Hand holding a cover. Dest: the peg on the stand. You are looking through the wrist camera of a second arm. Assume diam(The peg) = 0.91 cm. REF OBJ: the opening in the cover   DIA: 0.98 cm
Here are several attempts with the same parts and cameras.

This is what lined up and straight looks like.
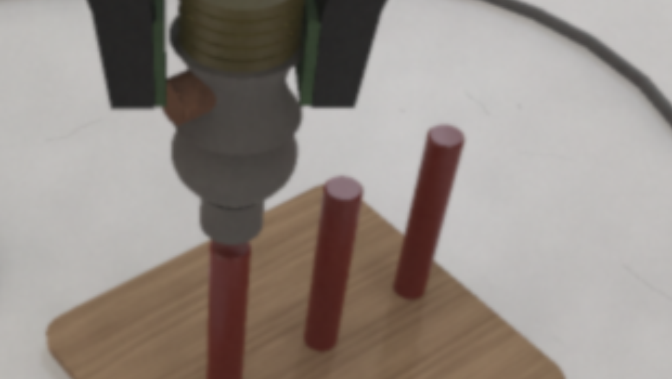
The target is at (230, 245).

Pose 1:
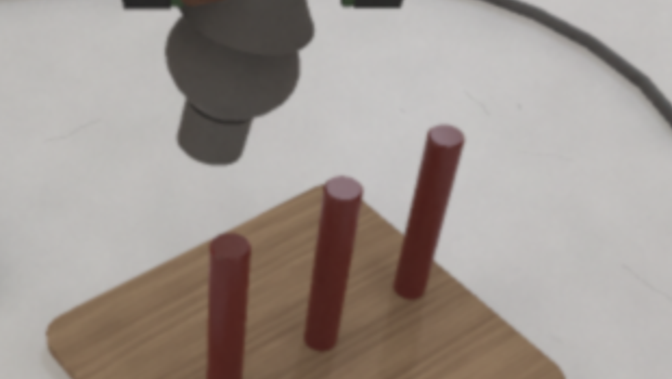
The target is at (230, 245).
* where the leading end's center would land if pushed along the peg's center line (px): (207, 244)
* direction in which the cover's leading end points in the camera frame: [-0.23, 0.61, 0.76]

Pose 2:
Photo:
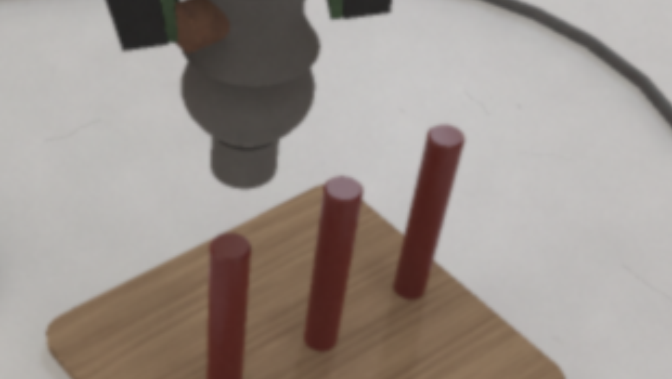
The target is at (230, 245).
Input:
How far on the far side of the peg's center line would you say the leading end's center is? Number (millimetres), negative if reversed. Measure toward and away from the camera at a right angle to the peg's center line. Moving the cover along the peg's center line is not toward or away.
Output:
+1
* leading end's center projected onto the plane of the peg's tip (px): (239, 242)
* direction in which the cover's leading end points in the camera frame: [-0.02, 0.58, 0.81]

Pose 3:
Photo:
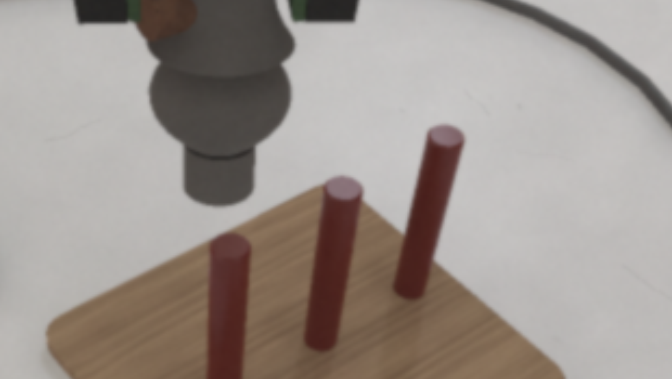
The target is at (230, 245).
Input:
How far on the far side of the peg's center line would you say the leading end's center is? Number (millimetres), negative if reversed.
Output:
-13
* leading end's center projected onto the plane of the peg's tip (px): (215, 288)
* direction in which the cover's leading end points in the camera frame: [-0.01, 0.70, 0.71]

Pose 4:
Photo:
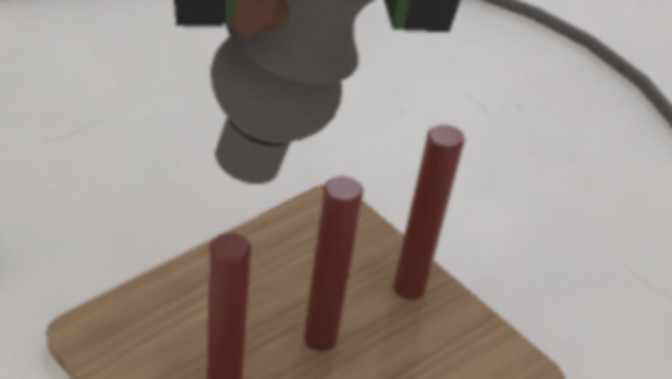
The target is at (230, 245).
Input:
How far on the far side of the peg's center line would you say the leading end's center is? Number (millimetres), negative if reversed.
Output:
0
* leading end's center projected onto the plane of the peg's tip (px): (241, 244)
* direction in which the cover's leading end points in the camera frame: [-0.27, 0.57, 0.77]

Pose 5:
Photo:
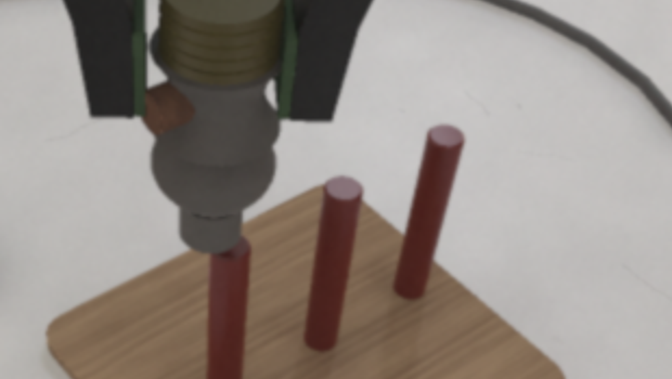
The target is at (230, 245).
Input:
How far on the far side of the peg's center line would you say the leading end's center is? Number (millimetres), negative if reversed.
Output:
0
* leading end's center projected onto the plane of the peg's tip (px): (209, 245)
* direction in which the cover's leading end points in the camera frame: [-0.04, 0.59, 0.81]

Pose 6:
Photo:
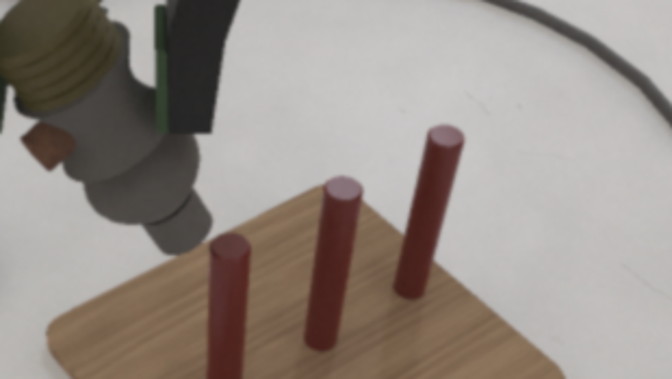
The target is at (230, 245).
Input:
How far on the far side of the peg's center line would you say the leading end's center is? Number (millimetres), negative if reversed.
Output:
-1
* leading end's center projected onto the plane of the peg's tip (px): (185, 246)
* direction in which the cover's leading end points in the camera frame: [0.45, 0.53, 0.72]

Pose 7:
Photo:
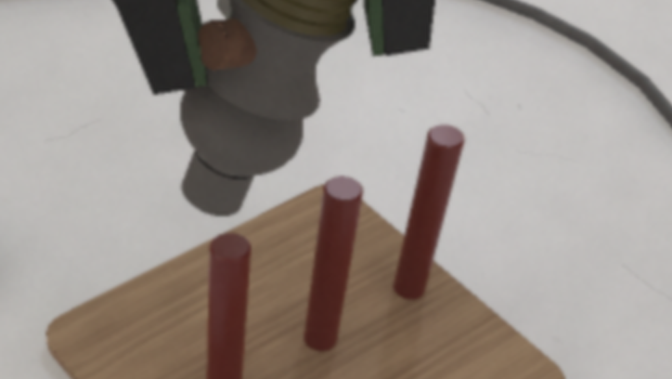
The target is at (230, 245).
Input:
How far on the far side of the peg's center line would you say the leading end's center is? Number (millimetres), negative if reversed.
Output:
+2
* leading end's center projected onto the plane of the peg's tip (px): (210, 238)
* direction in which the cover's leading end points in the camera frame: [-0.32, 0.62, 0.72]
